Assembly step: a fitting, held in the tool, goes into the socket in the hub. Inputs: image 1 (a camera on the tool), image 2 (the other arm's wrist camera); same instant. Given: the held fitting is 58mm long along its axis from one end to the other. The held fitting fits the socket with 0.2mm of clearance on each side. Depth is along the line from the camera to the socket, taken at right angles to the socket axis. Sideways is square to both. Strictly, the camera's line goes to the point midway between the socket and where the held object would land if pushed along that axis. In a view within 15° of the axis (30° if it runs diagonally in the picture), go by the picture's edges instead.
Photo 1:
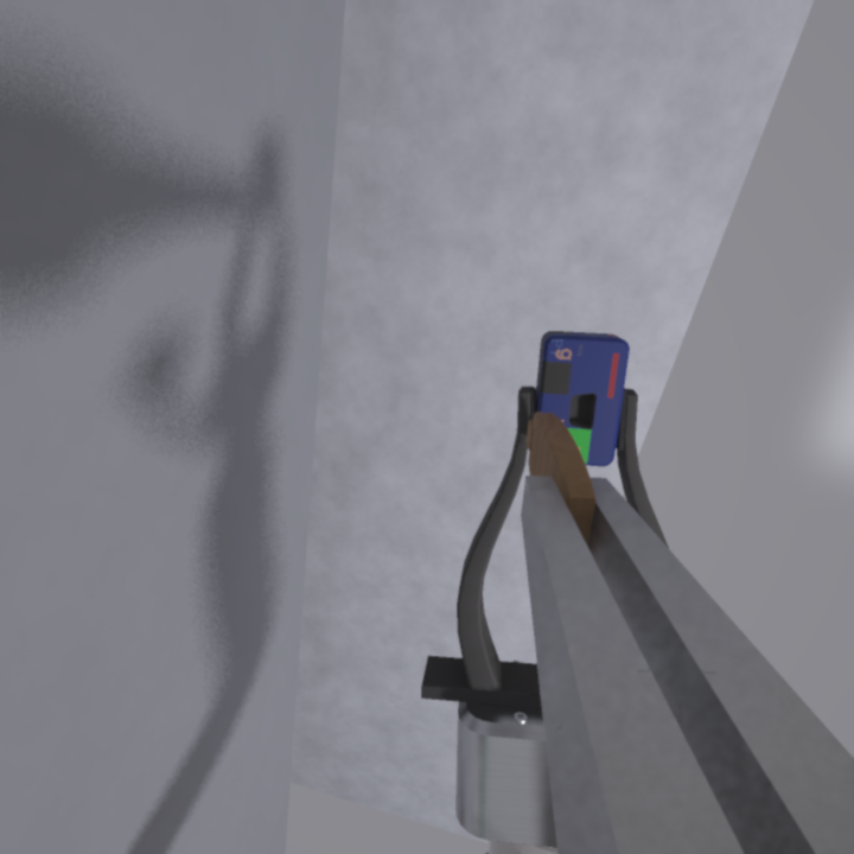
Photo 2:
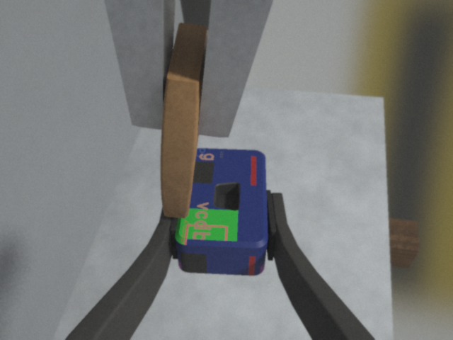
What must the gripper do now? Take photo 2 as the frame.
Swing the fitting's tail end 6° to the left and 11° further from the camera, pivoting on its leading end. Move the fitting 16.0 mm to the right and 5.7 mm further from the camera. Then slide it straight in.
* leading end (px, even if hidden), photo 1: [537, 431]
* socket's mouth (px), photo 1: [582, 411]
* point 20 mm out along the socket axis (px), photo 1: [591, 425]
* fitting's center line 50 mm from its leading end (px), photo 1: [570, 512]
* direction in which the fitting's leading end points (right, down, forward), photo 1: [0.00, -0.43, 0.90]
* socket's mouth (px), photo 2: [227, 195]
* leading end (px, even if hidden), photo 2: [178, 199]
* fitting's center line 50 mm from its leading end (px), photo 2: [186, 79]
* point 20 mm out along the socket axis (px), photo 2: [227, 149]
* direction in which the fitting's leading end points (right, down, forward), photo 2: [-0.12, 0.60, 0.79]
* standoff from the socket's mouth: 4.7 mm
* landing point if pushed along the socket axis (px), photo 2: [179, 209]
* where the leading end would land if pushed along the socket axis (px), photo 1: [536, 428]
